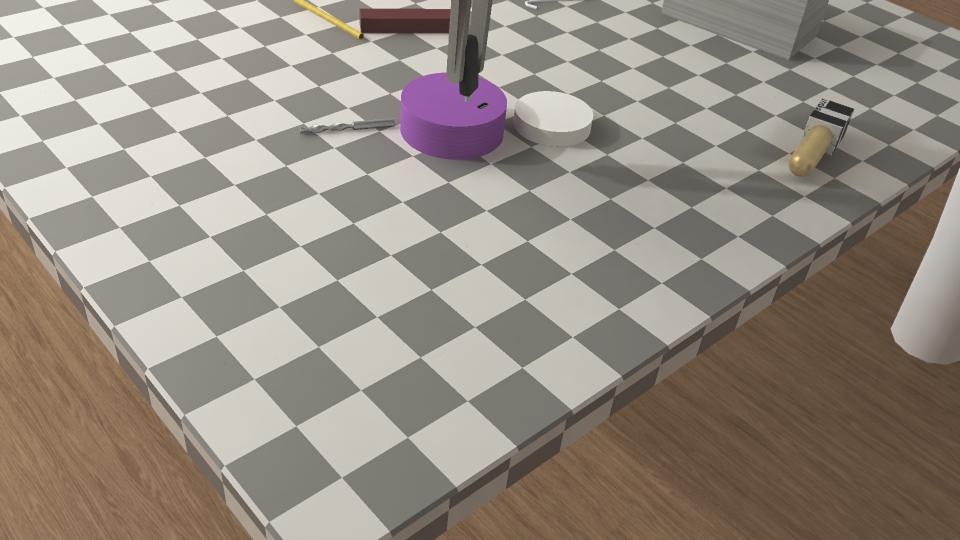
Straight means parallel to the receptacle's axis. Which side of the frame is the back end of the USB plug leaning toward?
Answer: Left

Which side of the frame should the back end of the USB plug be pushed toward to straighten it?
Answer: Right

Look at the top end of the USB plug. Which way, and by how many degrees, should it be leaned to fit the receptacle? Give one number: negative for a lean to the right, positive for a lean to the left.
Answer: -3.7°

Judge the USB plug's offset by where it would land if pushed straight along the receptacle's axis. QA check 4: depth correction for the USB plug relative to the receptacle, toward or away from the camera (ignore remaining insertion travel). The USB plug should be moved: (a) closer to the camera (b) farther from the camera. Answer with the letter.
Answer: b

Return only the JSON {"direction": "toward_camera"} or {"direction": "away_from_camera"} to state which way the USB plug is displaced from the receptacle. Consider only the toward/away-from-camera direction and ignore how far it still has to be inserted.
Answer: {"direction": "toward_camera"}

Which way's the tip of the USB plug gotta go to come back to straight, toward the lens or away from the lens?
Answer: Toward

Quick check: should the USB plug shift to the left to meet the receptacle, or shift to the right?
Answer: It should shift to the right.
